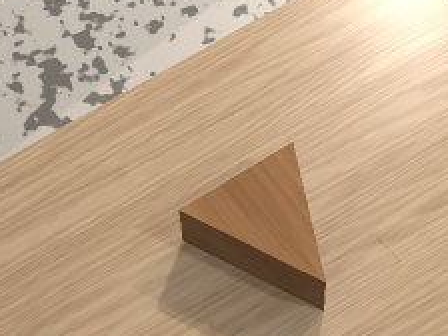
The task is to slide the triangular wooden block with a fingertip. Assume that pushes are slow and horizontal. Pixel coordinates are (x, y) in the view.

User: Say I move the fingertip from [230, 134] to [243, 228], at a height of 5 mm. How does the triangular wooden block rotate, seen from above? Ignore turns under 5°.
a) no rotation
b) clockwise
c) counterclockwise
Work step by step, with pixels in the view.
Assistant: In the view, it goes mostly down.
The center of mass is at [265, 225]. Projected to the push's height, it's at [266, 235].
The push's line passes left of the center of mass.
Pushing down, left of the center of mass, turns it counterclockwise.
Answer: c
